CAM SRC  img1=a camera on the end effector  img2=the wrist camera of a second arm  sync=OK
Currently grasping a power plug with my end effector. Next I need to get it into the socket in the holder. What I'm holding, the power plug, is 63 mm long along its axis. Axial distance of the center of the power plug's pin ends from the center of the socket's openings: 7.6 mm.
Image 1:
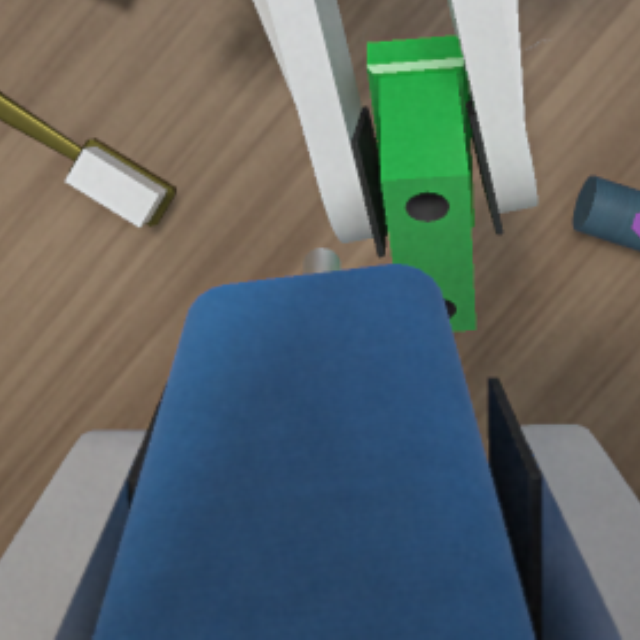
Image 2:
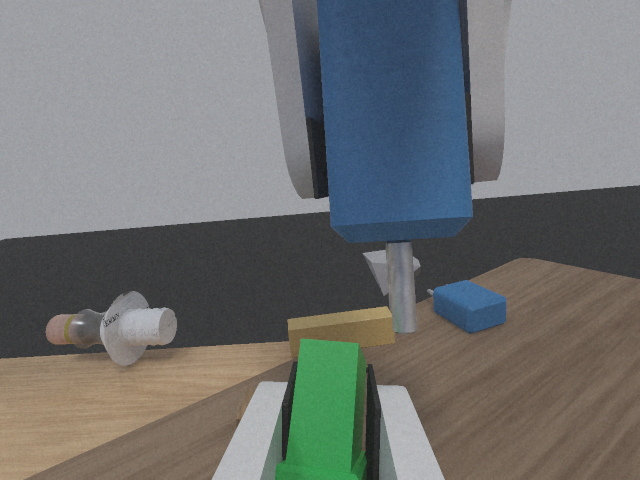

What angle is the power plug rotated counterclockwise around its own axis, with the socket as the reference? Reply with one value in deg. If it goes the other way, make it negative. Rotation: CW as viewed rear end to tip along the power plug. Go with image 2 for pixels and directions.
1
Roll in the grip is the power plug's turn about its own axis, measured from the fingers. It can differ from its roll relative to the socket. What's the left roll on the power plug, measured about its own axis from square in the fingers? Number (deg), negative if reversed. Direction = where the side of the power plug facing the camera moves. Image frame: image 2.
-7
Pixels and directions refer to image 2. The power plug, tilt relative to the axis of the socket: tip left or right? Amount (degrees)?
Right, 6 degrees
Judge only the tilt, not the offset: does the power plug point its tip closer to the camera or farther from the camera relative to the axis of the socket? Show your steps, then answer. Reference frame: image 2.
Tip at (401, 321)
50 mm back along its center line: (386, 80)
If it were straight, that would be at (405, 128)
The difference has a component of 61.8 px closer to the camera
At about 3.12 px/mm, that's 61.8 / 3.12 = 19.8 mm
Its rear end leans asin(19.8 / 50) = 23° that way, so its tip points farther from the camera
Final answer: Farther
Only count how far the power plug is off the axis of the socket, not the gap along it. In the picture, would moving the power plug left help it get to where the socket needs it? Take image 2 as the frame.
Yes
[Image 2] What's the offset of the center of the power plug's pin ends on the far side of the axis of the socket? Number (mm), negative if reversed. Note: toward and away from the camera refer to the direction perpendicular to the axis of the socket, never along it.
2.8
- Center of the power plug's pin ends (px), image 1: (333, 337)
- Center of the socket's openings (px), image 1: (432, 261)
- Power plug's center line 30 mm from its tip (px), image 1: (337, 536)
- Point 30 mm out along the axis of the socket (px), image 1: (450, 521)
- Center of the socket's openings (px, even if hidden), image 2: (339, 352)
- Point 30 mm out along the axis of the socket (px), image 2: (350, 216)
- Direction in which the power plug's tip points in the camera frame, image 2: [0.06, 1.00, -0.02]
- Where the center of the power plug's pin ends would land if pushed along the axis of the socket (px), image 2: (401, 359)
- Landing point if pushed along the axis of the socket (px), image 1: (335, 283)
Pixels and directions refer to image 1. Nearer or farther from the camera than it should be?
farther
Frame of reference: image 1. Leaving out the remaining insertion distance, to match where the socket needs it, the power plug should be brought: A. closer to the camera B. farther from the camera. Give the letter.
A
